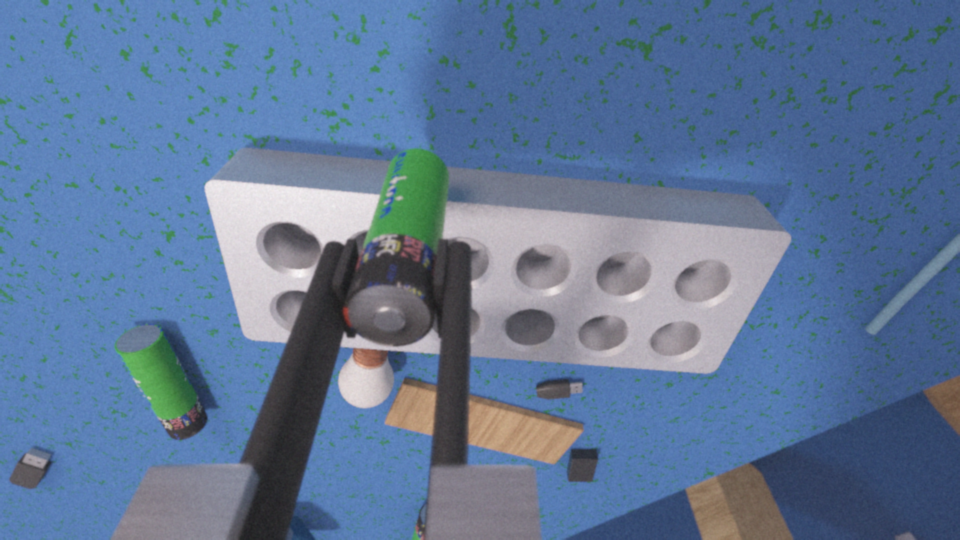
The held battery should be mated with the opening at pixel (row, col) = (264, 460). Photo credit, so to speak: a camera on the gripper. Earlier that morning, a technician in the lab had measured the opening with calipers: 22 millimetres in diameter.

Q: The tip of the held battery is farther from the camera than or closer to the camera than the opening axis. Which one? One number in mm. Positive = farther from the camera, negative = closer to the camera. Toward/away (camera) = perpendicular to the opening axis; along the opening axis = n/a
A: -35.3

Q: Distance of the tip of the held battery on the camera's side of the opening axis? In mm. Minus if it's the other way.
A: +35.3

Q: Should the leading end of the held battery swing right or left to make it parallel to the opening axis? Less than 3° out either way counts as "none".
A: none

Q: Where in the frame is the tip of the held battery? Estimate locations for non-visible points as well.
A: [418, 176]

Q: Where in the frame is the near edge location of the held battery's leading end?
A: [421, 148]

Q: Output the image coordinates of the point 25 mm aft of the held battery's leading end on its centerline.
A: [410, 214]

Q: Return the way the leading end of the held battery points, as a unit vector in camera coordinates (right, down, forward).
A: [0.00, -0.62, 0.79]

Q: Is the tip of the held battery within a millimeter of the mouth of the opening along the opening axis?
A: Yes

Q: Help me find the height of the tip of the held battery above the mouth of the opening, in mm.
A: 0.3

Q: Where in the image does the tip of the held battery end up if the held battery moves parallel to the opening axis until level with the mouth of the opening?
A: [418, 175]

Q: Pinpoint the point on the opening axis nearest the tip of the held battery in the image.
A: [460, 264]

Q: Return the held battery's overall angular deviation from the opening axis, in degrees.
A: 1

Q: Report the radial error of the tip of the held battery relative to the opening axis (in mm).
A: 40.3
